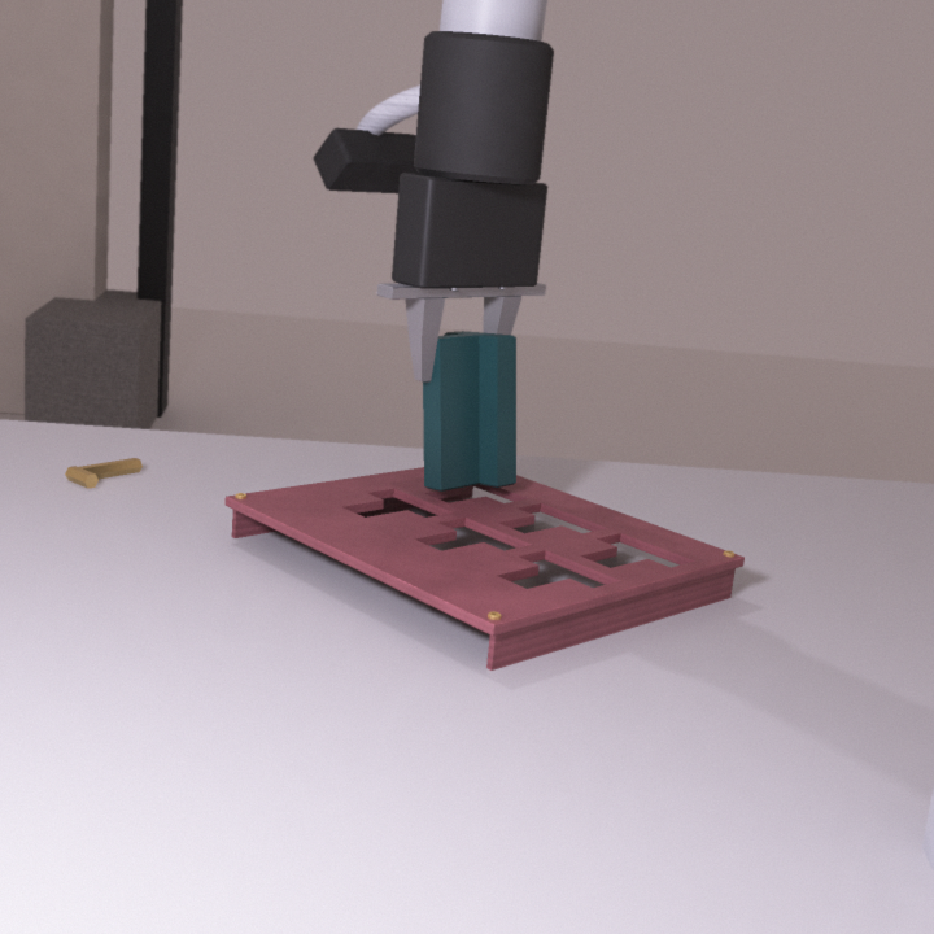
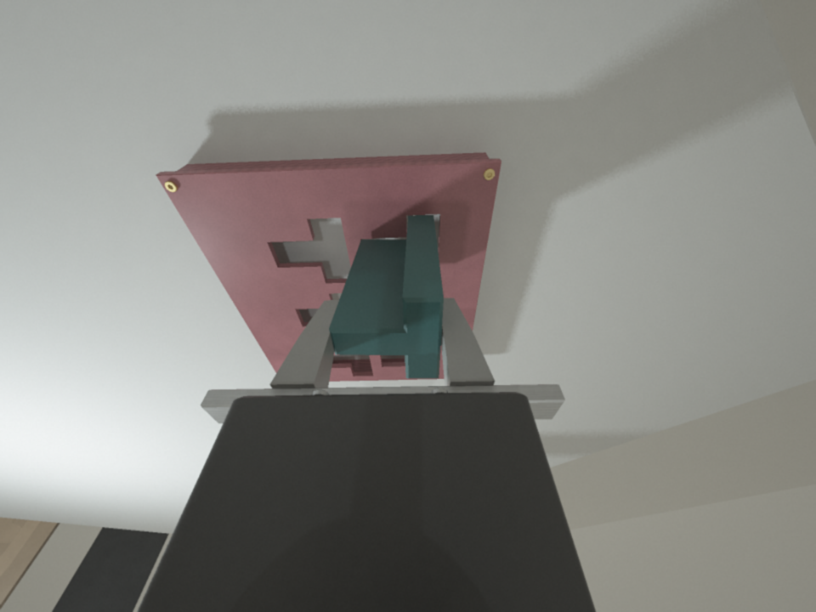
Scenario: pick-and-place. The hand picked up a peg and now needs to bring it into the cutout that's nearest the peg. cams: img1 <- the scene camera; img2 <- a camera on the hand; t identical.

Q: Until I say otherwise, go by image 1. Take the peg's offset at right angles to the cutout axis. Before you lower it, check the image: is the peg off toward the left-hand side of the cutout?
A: Yes
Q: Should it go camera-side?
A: Yes.
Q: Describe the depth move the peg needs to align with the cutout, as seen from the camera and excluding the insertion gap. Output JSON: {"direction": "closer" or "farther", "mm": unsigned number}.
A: {"direction": "closer", "mm": 2}
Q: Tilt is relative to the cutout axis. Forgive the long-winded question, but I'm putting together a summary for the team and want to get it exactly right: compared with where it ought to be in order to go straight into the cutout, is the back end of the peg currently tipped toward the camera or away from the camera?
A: Away
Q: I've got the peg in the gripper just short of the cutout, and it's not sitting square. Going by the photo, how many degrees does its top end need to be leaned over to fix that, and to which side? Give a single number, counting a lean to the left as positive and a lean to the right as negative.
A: -6°
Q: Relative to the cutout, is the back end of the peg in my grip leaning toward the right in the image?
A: No
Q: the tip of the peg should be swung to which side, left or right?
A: left
